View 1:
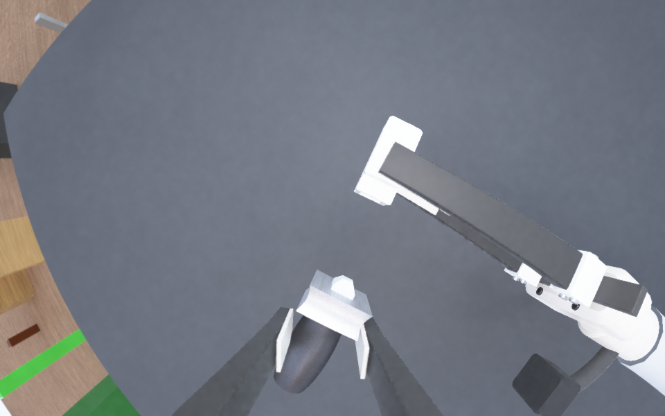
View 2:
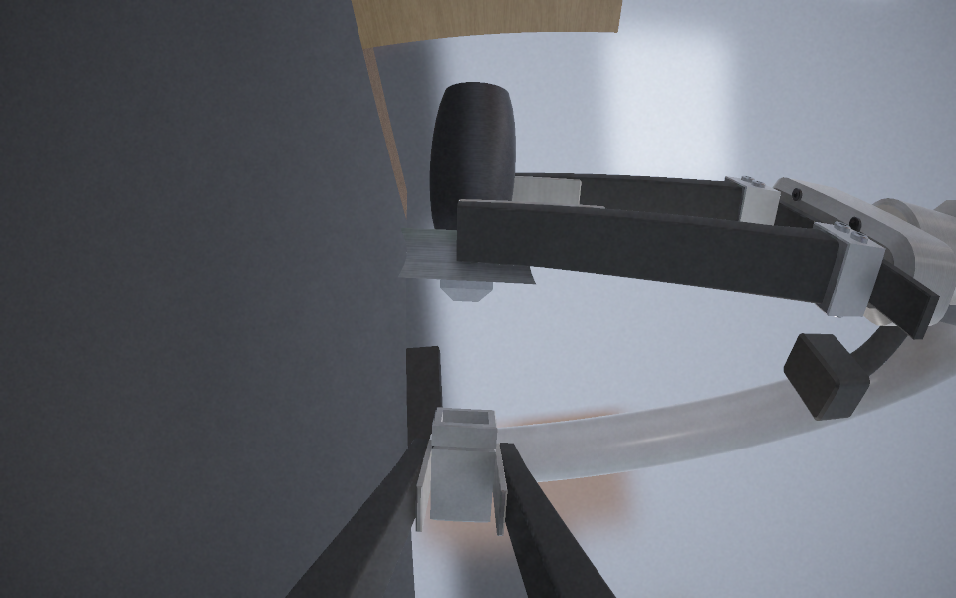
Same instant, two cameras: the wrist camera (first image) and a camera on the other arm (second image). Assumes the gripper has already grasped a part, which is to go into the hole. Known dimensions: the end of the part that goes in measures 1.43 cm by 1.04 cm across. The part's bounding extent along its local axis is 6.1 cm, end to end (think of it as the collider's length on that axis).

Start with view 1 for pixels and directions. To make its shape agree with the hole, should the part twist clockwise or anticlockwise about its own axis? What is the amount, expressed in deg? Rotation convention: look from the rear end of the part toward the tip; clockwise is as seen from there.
Clockwise, 1°
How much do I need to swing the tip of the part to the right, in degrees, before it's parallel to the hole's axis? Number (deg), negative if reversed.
-2
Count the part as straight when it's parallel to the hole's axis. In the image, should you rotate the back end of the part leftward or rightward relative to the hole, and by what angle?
Rightward, 2°
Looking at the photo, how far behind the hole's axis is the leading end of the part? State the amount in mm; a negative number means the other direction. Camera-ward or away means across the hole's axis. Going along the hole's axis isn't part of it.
2.3
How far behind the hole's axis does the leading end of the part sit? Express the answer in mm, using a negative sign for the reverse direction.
2.3
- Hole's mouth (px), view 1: (370, 198)
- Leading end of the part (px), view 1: (347, 279)
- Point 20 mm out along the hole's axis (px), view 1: (351, 239)
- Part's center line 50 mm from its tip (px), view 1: (299, 365)
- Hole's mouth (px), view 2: (465, 416)
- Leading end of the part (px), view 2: (465, 300)
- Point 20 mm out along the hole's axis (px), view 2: (468, 355)
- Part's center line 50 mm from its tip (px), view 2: (474, 128)
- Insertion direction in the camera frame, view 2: [-0.05, 0.99, 0.11]
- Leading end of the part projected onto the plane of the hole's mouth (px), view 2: (459, 424)
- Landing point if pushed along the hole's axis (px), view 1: (383, 204)
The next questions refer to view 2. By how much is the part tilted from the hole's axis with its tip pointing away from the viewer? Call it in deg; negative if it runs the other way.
-2
